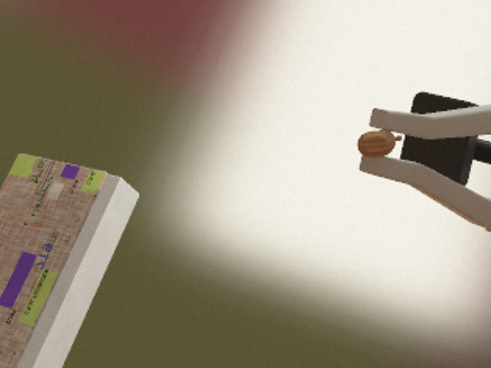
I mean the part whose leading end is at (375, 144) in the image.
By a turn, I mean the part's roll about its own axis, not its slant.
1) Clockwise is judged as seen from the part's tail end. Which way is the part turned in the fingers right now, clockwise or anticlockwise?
Clockwise
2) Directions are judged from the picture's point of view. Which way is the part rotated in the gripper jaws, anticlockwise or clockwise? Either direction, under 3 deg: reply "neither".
Anticlockwise
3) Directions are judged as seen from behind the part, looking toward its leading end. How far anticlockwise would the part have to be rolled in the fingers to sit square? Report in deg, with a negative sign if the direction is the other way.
+18
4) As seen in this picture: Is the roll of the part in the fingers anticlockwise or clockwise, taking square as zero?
Anticlockwise
